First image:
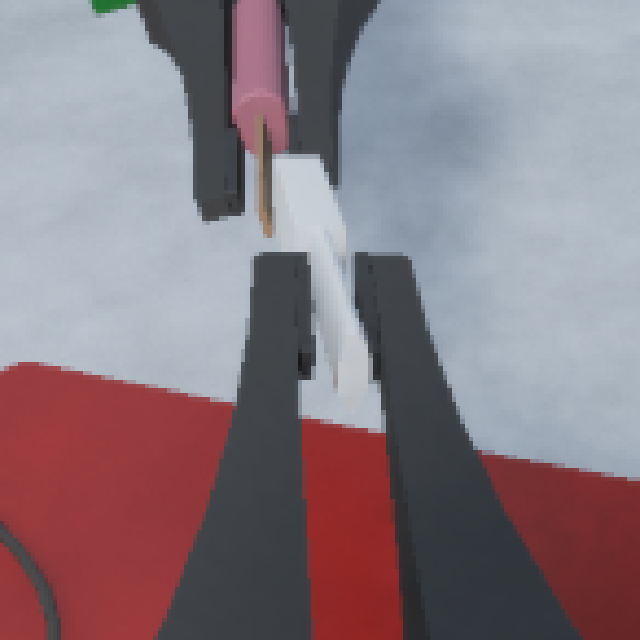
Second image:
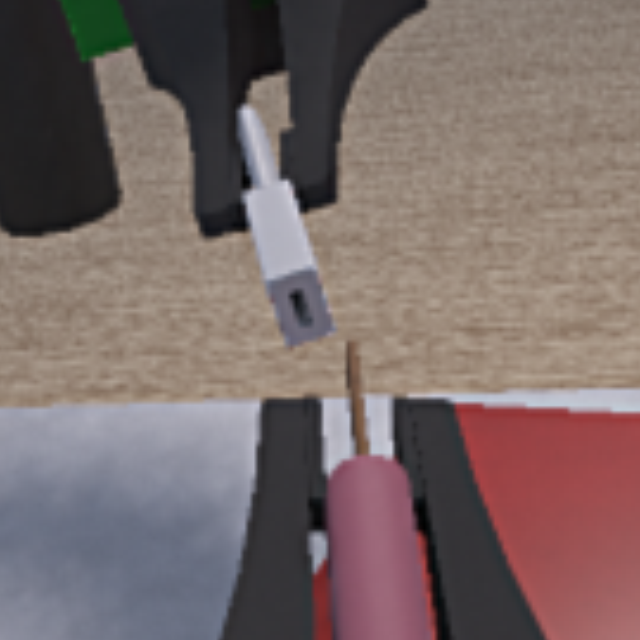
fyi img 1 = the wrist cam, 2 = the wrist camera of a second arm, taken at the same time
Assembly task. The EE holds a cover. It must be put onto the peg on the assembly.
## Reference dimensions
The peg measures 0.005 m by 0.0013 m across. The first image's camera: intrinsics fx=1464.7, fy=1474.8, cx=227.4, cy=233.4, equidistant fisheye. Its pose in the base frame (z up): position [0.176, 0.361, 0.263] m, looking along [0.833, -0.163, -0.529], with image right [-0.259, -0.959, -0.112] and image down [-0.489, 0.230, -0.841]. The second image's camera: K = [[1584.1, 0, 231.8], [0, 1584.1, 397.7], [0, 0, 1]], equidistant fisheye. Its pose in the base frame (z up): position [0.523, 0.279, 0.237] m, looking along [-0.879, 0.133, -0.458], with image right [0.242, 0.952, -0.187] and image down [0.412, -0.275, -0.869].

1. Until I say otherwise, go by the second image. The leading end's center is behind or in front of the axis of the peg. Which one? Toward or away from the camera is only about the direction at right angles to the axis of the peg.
in front

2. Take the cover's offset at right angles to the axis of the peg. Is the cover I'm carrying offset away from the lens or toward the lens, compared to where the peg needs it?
It's offset toward the lens.

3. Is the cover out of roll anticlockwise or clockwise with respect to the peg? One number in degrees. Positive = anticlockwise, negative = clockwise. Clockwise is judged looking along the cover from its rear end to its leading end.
-17

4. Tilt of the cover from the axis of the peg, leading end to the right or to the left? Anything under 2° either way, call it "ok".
right

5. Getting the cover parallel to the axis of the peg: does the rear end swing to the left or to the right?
right

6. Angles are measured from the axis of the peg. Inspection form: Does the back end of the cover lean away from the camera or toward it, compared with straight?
The back end leans 4° toward the camera.
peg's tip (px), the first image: [265, 223]
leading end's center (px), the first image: [296, 189]
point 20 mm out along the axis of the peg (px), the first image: [266, 297]
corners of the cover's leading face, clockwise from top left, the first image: [274, 156], [320, 155], [318, 221], [273, 223]
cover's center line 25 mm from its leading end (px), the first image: [320, 266]
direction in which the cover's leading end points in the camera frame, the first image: [-0.08, -0.42, 0.91]
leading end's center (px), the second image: [301, 308]
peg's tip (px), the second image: [351, 357]
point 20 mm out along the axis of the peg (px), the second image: [343, 286]
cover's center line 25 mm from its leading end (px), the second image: [275, 216]
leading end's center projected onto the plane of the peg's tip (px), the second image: [301, 318]
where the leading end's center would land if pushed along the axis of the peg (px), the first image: [296, 181]

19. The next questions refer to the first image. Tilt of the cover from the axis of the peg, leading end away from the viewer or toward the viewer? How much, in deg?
5° away
